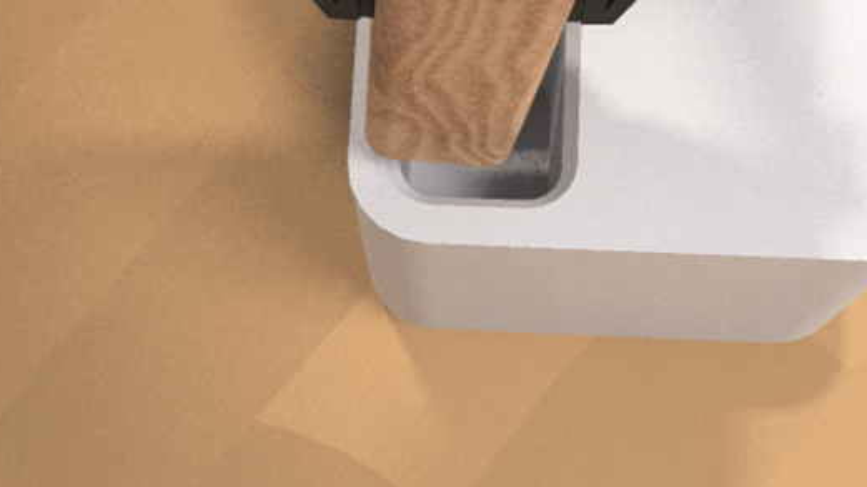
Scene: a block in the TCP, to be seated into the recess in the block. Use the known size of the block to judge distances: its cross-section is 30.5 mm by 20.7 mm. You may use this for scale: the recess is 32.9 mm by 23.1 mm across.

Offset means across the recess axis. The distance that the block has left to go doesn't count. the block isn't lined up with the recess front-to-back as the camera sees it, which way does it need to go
forward, toward the camera

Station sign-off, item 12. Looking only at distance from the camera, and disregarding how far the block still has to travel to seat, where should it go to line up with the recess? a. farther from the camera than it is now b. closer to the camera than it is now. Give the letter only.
b

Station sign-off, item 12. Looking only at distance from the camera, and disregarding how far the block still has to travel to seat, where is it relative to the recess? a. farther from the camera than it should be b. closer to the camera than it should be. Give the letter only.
a

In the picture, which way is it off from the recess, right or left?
left

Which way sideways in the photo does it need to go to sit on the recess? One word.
right

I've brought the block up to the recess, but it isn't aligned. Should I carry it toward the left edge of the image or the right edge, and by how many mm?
The right edge, 6.2 mm

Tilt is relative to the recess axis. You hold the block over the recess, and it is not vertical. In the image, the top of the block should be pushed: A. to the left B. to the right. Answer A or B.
A

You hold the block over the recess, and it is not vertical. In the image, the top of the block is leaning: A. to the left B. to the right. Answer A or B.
B
